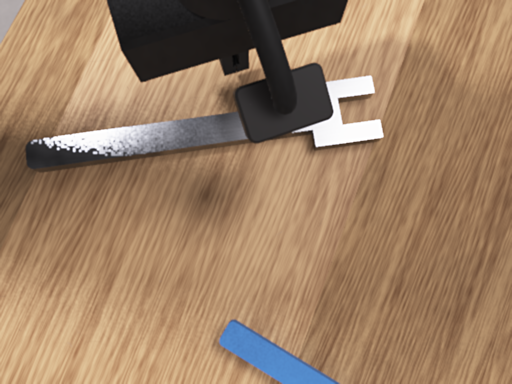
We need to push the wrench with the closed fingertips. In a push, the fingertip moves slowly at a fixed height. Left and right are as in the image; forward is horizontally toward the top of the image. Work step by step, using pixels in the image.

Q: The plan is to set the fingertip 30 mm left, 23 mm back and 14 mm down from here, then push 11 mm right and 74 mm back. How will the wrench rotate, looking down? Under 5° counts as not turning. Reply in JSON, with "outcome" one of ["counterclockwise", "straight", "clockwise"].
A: Center of mass: (220, 130)
Path: (198, 96) to (210, 183)
Looking along the push, its line passes 13 mm right of the center of mass.
Pushing on the right turns it counterclockwise.
Answer: {"outcome": "counterclockwise"}
